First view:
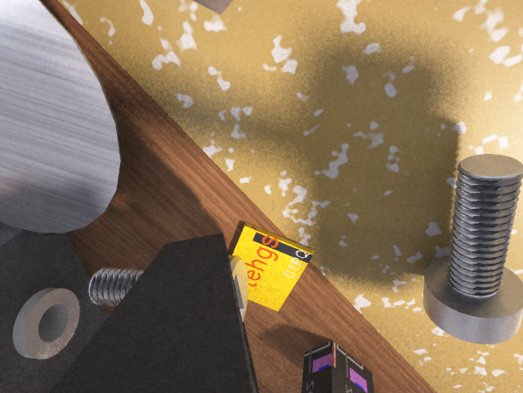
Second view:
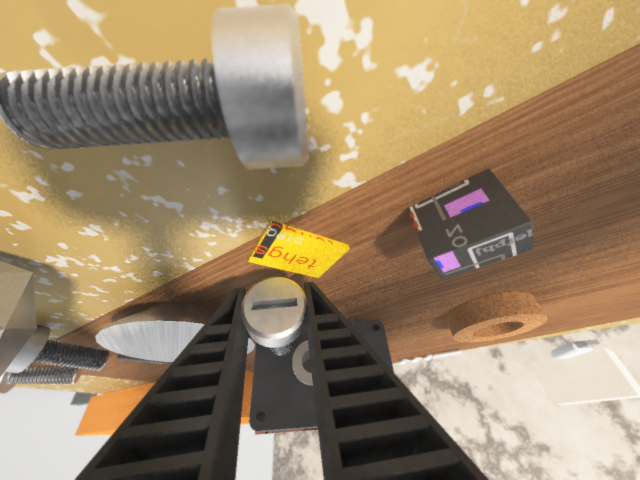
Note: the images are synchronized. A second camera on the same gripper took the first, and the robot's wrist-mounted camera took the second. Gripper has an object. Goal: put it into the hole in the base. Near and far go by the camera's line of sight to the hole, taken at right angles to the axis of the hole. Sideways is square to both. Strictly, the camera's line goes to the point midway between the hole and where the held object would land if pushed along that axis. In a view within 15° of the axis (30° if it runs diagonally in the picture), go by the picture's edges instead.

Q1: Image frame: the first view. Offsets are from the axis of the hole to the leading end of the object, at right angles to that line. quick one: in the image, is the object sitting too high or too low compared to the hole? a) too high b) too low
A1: a

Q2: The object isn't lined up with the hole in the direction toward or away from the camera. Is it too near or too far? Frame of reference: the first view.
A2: Too near
